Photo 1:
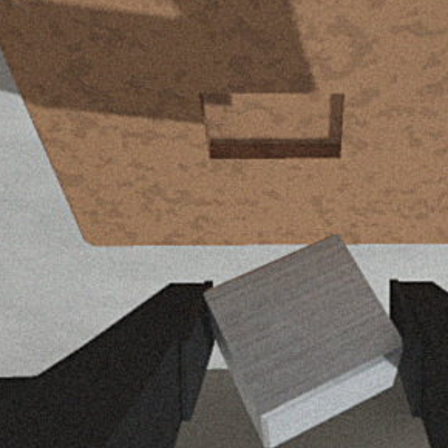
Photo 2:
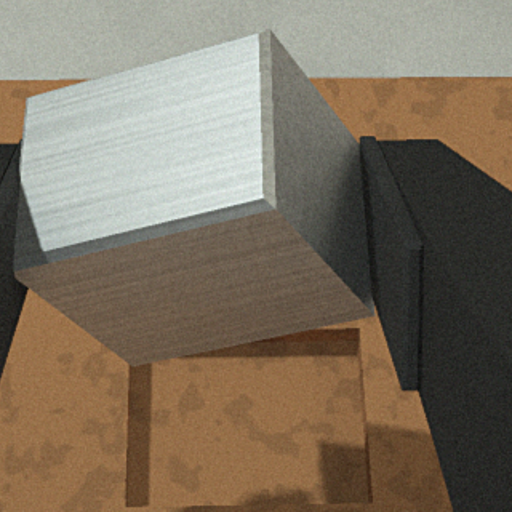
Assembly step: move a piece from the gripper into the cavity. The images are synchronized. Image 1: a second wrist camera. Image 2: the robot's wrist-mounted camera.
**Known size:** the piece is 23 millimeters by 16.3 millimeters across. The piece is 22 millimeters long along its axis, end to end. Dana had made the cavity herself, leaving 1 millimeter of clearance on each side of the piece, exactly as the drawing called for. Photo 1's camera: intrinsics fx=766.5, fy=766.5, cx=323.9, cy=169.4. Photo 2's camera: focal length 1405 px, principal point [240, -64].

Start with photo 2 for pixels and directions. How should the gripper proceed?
Swing the piece's tail end 26° to the right, pivoting on its leading end. Move the piece 3.9 mm nearer to the camera. Then push it straight in.
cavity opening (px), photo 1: [273, 127]
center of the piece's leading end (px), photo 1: [272, 282]
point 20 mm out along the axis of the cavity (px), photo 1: [271, 220]
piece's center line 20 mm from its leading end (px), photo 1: [329, 391]
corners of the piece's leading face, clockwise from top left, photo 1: [206, 290], [332, 234], [329, 276], [215, 328]
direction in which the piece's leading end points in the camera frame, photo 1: [-0.46, -0.74, 0.49]
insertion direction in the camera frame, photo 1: [-0.02, -0.80, 0.60]
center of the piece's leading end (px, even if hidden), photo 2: [251, 258]
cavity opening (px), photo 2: [247, 414]
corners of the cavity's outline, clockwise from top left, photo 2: [129, 331], [359, 328], [372, 503], [125, 507]
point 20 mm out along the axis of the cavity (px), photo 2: [252, 341]
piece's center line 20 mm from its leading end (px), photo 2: [147, 155]
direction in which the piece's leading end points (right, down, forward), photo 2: [0.42, 0.58, 0.70]
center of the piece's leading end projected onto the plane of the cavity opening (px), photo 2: [243, 377]
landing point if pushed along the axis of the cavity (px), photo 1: [275, 141]
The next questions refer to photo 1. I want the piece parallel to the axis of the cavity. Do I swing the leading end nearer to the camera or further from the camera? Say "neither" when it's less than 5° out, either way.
neither
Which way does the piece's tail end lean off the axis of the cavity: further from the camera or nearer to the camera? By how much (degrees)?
further, 1°
